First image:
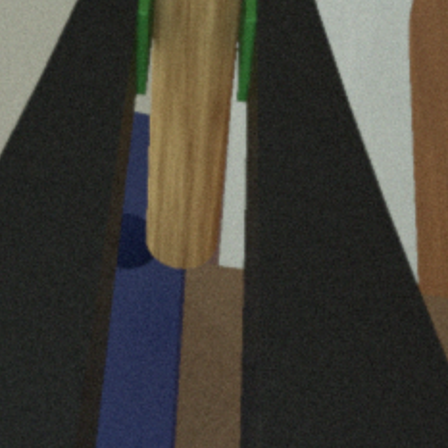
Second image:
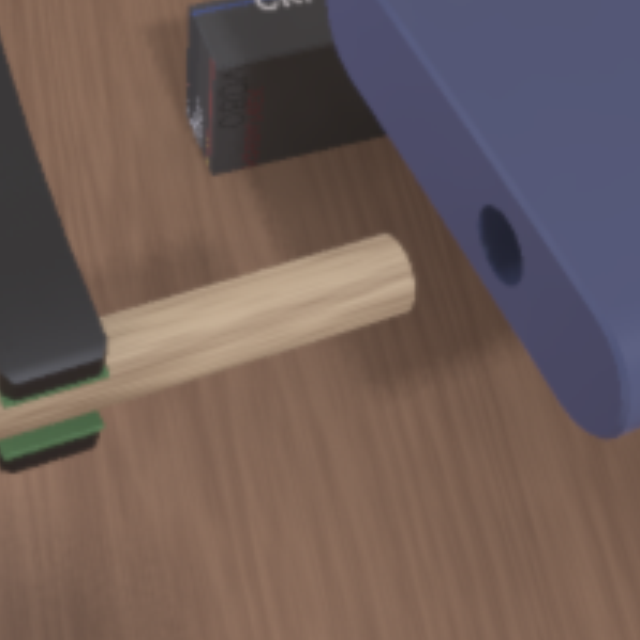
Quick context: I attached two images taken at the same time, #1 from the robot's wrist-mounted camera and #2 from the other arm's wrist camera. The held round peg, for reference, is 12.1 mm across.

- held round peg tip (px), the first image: (181, 239)
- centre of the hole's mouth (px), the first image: (125, 240)
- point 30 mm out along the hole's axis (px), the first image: (142, 134)
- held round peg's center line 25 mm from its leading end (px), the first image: (188, 142)
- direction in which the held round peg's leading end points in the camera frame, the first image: [0.02, 0.75, 0.67]
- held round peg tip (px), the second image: (393, 273)
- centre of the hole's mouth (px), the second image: (500, 246)
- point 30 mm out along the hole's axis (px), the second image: (313, 312)
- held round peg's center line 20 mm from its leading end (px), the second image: (273, 310)
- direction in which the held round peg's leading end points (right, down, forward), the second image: [0.91, -0.26, 0.33]
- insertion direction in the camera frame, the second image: [0.92, -0.30, 0.26]
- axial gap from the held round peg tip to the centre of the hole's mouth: 12 mm
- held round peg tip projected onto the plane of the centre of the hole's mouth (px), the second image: (466, 247)
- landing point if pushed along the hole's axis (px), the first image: (172, 279)
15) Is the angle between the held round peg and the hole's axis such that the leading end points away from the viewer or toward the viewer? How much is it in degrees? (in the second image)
5° away
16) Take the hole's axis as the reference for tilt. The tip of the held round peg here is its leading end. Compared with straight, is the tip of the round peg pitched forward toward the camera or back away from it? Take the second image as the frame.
The tip is pitched back away from the camera.
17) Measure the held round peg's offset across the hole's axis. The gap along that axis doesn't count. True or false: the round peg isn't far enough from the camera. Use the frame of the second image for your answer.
False
